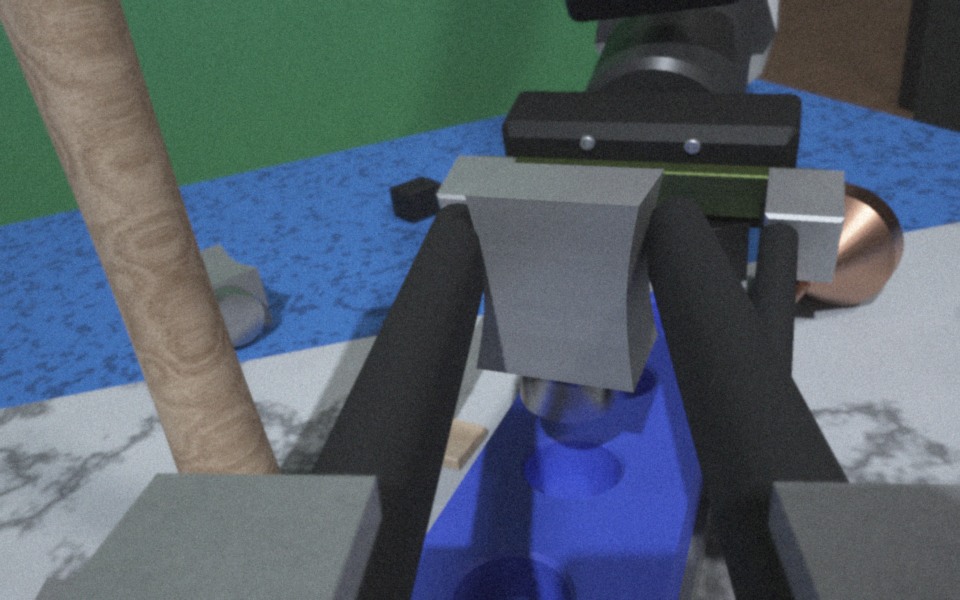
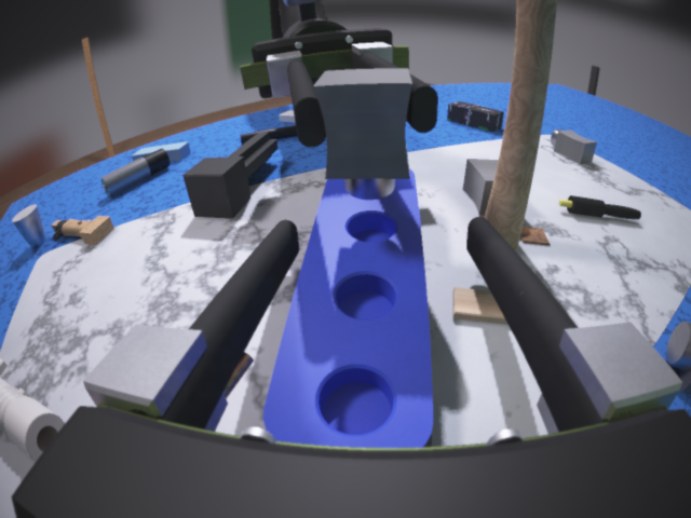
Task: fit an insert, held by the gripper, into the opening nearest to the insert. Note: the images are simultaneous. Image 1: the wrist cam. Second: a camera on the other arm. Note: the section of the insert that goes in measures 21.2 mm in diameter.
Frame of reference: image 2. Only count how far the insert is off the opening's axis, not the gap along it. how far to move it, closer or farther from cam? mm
closer, 2 mm
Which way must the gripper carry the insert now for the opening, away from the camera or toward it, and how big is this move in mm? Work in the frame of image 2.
Toward the camera, 2 mm.
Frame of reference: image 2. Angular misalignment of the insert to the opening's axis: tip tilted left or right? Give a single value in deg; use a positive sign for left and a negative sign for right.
-2
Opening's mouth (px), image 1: (572, 465)
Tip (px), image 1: (569, 397)
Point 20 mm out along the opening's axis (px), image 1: (568, 389)
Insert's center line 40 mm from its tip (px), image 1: (567, 220)
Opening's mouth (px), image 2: (371, 225)
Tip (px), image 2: (370, 186)
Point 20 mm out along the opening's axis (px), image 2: (371, 187)
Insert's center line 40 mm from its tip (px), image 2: (365, 95)
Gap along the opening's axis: 1.9 cm
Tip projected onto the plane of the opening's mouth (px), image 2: (370, 223)
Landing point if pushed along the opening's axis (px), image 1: (573, 470)
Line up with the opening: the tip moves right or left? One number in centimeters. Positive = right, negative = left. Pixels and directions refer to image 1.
0.0
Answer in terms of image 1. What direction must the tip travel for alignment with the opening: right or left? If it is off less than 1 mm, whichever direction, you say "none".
none
